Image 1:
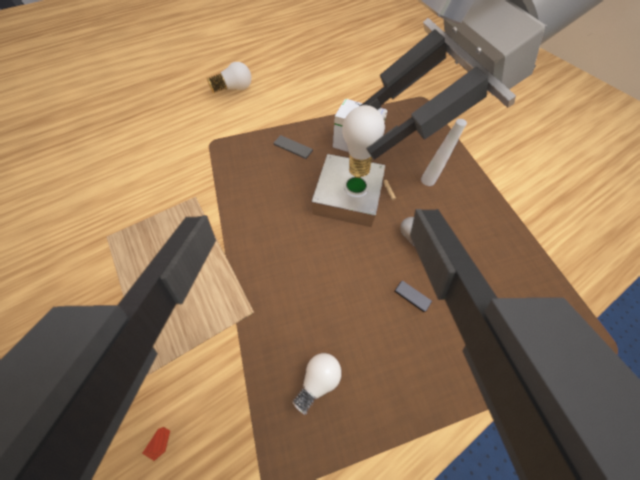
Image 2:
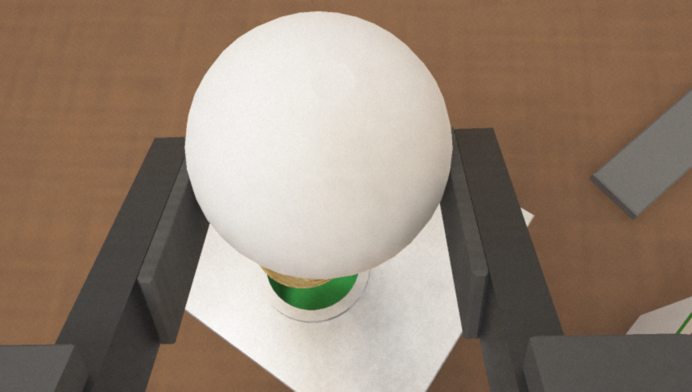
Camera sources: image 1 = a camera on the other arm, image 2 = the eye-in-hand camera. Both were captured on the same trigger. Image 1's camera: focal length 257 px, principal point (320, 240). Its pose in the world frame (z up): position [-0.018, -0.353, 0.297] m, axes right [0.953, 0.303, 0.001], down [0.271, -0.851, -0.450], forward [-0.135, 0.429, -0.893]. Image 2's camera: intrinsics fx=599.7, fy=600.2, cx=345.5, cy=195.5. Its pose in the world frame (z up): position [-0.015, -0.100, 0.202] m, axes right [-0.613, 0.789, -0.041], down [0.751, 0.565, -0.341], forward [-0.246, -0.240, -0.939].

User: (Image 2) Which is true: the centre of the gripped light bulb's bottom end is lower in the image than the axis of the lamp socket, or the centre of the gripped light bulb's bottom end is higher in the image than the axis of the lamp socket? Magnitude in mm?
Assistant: Lower, 0.2 mm
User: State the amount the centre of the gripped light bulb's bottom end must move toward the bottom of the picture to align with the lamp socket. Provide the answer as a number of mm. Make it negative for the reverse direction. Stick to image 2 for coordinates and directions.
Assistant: -0.2
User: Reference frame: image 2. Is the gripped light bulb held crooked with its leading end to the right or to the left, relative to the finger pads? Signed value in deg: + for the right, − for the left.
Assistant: -9
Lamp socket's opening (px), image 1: (356, 184)
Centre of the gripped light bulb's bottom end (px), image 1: (359, 170)
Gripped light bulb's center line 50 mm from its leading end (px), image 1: (362, 131)
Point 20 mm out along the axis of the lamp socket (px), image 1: (358, 174)
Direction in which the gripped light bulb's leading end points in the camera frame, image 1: [0.06, 0.58, 0.81]
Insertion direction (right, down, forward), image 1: [0.00, 0.45, 0.89]
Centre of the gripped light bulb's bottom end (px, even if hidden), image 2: (302, 238)
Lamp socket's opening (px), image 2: (312, 263)
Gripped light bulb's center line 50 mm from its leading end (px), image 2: (318, 156)
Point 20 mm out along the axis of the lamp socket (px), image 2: (305, 244)
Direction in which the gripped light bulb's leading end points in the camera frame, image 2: [-0.12, 0.34, 0.93]
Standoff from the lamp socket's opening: 26.4 mm
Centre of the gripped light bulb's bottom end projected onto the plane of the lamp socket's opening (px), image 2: (312, 263)
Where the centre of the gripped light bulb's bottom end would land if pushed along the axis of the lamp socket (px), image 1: (356, 184)
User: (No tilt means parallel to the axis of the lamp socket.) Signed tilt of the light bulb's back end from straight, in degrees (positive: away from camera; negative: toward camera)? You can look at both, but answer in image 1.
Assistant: +8°
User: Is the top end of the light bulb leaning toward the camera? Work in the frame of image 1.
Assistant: No
